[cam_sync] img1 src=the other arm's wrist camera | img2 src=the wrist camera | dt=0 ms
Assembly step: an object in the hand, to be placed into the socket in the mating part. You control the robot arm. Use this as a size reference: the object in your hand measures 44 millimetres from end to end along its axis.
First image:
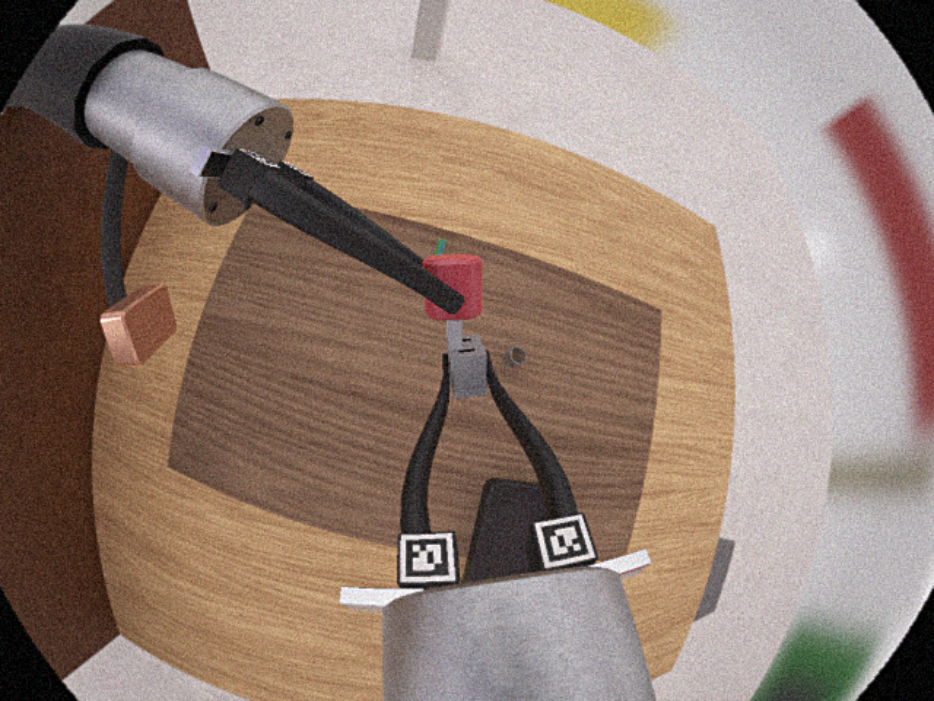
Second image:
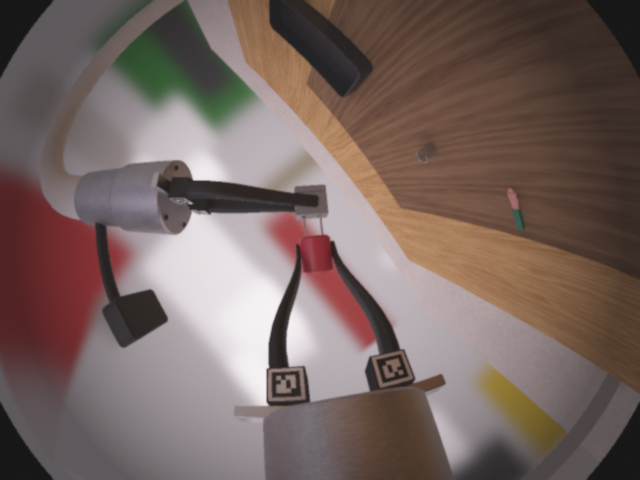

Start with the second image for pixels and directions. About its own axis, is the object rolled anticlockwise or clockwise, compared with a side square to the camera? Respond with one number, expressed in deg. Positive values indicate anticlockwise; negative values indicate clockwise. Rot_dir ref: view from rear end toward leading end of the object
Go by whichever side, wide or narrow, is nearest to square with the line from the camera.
-3
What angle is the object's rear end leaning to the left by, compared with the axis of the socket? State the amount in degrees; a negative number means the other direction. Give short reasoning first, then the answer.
Leading end at (312, 216)
30 mm back along its center line: (316, 254)
If it were straight, that would be at (315, 254)
The difference has a component of 1.0 px to the right
At about 1.3 px/mm, that's 1.0 / 1.3 = 0.8 mm
Its rear end leans asin(0.8 / 30) = 2° that way, so its leading end points to the left
So: -2
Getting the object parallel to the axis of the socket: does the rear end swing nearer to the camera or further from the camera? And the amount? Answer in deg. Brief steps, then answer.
If it were straight, the object would be seen about 77° from end-on
It's seen about 80° from end-on
Its rear end leans 80 - 77 = 3° further from the camera, so its leading end points nearer to the camera
So: nearer, 3 degrees
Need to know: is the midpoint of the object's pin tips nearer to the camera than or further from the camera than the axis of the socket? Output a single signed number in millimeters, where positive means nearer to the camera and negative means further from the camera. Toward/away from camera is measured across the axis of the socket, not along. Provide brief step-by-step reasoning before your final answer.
The second image: leading end at (312, 216), socket at (311, 216)
The first image: leading end at (454, 344), socket at (465, 345)
Let g be the gap along the axis, d the offset away from the second image's camera, and s the offset to the right in the second image
s ≈ 0.1 mm
In the second image it looks -0.3 mm out along the axis: 0.98 g + 0.22 d = -0.3
In the first image it looks -5.4 mm across the axis (right is positive): 0.99 d - 0.15 s = -5.4
Solving: g = 0.9 mm, d = -5.4 mm
So: 5.4
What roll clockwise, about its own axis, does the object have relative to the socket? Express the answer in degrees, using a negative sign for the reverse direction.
0
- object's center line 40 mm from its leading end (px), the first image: (452, 265)
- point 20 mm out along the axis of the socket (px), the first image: (462, 307)
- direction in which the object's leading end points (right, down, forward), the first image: [0.01, 0.91, 0.40]
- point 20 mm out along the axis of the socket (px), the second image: (313, 241)
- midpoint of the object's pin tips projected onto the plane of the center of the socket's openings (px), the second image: (311, 214)
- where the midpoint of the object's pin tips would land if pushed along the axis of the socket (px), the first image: (454, 346)
